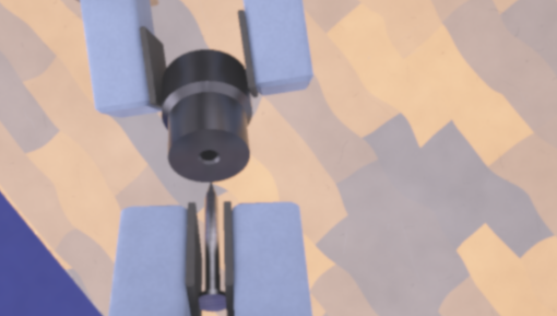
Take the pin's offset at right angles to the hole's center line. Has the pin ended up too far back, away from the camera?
Yes

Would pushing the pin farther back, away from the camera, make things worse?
Yes

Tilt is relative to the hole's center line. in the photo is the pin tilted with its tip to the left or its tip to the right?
right

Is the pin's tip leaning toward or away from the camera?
It's leaning away from the camera.

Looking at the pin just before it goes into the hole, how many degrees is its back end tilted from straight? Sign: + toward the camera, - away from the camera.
+2°
